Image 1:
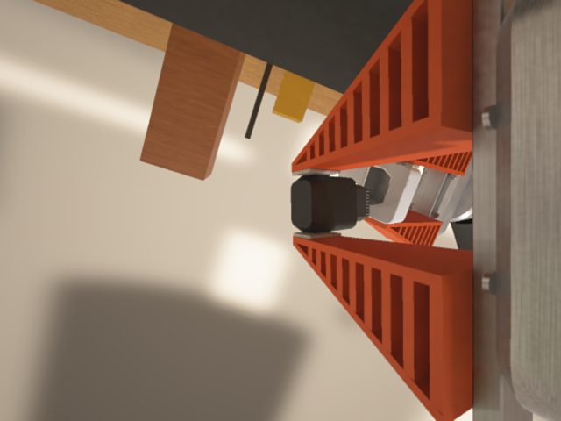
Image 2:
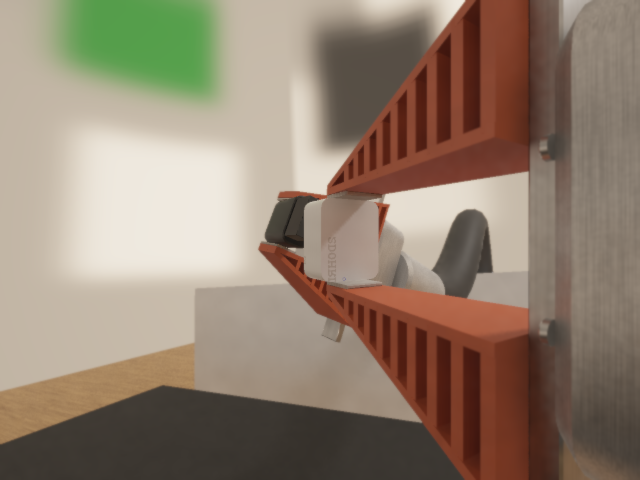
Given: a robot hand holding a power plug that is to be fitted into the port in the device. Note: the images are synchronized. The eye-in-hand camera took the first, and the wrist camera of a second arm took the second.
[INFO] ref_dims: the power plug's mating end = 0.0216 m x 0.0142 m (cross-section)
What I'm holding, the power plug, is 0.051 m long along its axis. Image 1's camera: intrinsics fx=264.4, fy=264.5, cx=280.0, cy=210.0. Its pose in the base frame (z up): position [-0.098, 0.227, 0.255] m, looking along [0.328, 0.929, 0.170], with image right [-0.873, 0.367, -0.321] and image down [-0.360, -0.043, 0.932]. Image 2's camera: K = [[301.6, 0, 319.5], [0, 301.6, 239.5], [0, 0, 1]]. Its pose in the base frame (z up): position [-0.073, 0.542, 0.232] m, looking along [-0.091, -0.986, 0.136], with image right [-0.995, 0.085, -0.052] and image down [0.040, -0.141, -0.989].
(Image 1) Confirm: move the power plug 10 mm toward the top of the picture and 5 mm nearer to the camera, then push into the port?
No. Turn the power plug 21° clockwise, as seen from its rear end. Then make that move, and slide it straight in.
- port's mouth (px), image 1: (375, 186)
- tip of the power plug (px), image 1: (358, 203)
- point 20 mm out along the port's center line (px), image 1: (357, 185)
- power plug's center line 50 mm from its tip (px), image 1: (302, 204)
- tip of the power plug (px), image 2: (315, 220)
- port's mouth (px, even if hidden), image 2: (327, 243)
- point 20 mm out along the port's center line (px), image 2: (308, 242)
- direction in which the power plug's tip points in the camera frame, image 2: [0.49, 0.00, -0.87]
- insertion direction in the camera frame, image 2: [0.49, 0.00, -0.87]
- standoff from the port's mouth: 10 mm
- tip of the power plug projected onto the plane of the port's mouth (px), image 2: (325, 219)
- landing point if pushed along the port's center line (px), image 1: (367, 202)
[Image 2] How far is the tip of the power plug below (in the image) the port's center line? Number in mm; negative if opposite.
-12
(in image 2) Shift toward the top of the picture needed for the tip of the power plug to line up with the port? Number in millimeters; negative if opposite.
-12
